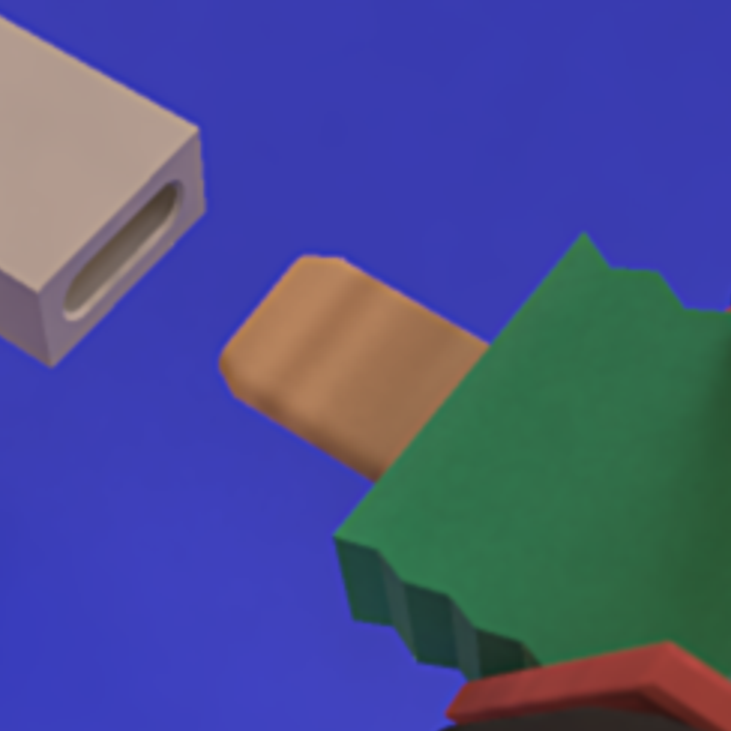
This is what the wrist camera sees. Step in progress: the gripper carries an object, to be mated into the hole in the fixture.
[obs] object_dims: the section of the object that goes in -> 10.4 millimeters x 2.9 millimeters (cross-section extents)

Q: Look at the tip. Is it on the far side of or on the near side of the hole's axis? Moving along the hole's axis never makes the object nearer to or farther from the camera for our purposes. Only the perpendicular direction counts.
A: Near side
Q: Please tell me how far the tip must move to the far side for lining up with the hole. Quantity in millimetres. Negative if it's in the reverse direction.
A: +2
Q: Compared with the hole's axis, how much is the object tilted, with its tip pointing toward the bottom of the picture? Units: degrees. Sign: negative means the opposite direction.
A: 0
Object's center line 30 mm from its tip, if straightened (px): [693, 570]
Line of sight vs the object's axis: 66°
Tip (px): [263, 313]
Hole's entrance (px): [124, 250]
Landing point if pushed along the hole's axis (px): [117, 226]
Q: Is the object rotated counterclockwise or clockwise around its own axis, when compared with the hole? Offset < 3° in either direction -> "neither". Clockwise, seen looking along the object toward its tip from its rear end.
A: Counterclockwise
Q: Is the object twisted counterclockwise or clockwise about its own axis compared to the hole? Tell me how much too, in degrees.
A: Counterclockwise, 9°
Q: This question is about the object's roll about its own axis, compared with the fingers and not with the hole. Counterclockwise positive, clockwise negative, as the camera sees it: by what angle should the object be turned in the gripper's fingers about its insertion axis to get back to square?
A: 6°
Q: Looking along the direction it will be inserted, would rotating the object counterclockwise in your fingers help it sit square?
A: Yes
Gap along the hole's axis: 12 mm
